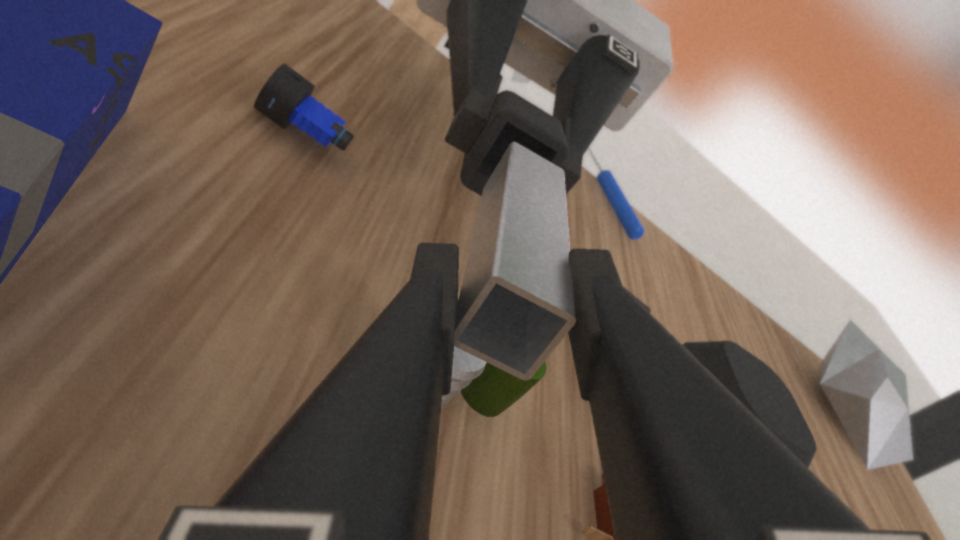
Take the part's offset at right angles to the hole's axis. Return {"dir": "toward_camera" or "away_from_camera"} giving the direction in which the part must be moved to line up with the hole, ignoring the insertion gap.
{"dir": "toward_camera"}

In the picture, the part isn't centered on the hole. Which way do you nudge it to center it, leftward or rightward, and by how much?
Leftward, 2 mm

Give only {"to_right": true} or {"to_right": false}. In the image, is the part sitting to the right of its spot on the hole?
{"to_right": true}

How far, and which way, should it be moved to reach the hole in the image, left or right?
2 mm left

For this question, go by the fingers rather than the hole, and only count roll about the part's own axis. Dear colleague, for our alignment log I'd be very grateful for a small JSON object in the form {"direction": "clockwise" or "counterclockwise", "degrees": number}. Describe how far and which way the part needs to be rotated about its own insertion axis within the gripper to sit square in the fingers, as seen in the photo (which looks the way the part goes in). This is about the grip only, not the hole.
{"direction": "counterclockwise", "degrees": 27}

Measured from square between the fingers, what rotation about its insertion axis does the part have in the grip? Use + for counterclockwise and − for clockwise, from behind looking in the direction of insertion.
-27°

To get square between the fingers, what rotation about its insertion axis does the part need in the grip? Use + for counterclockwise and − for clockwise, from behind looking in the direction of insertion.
27°

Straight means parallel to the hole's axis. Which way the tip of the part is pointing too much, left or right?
It points too much to the right.

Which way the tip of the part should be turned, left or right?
It should be turned to the left.
